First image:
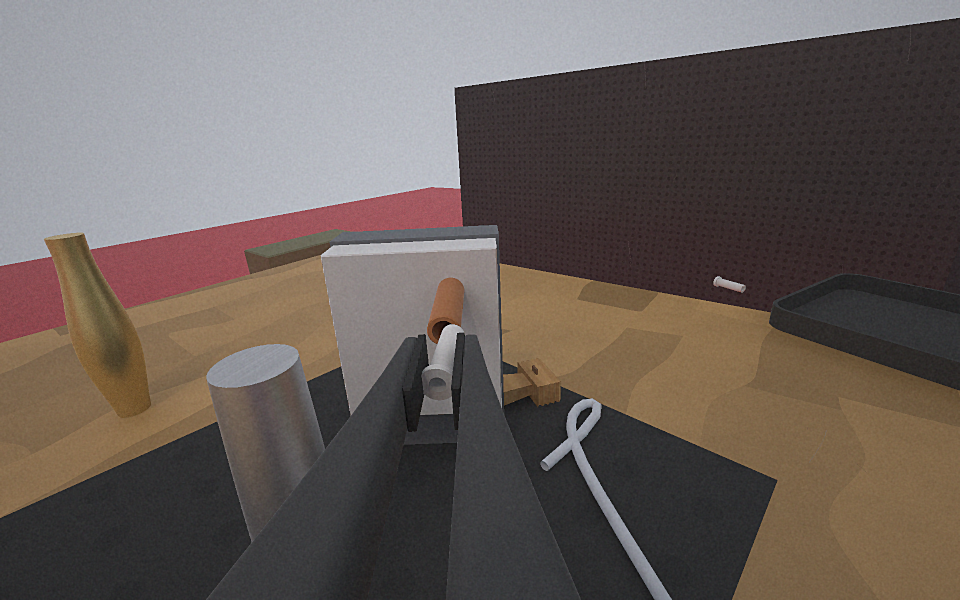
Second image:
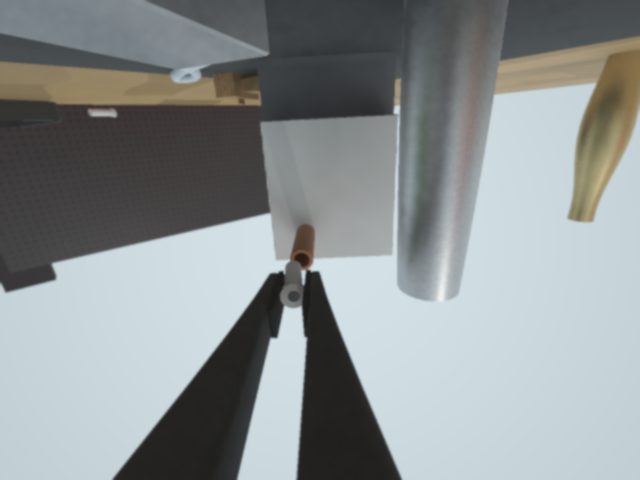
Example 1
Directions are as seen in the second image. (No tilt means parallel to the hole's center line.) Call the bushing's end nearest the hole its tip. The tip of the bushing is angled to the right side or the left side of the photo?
It is angled to the left side.
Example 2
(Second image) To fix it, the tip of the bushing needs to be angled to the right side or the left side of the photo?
It needs to be angled to the right side.
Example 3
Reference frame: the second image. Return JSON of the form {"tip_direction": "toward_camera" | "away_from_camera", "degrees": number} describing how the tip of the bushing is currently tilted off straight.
{"tip_direction": "away_from_camera", "degrees": 4}
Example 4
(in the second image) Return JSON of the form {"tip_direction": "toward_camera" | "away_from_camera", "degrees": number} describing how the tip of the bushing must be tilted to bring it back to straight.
{"tip_direction": "toward_camera", "degrees": 4}
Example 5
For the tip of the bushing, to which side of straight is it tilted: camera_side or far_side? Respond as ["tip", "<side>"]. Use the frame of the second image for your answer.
["tip", "far_side"]
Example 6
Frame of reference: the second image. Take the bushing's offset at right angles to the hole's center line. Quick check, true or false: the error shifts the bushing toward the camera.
False
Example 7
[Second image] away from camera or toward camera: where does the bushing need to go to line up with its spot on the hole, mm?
toward camera, 2 mm
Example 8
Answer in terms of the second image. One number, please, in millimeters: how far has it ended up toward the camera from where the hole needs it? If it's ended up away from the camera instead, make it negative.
-2 mm
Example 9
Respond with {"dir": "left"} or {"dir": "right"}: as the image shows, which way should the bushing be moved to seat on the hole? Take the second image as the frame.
{"dir": "right"}
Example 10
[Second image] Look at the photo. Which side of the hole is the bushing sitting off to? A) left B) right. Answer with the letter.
A
